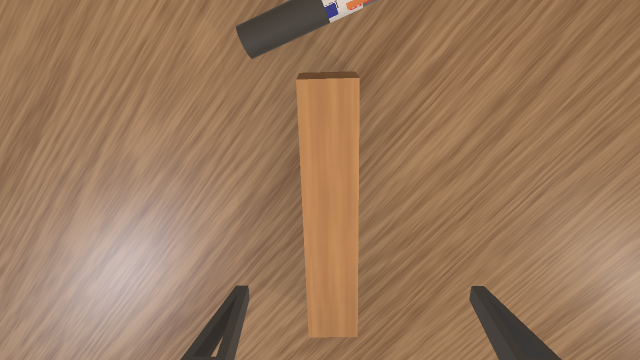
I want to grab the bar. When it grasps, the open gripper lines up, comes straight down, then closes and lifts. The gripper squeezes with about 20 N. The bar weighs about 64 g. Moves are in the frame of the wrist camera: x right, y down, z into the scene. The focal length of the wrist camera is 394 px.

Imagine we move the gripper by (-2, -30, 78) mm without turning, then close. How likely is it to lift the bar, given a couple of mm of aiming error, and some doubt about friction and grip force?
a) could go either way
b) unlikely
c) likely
a

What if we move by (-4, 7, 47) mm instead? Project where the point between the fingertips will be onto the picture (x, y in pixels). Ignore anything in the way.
(337, 277)

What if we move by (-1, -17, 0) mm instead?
(354, 232)

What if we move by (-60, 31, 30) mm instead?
(182, 354)
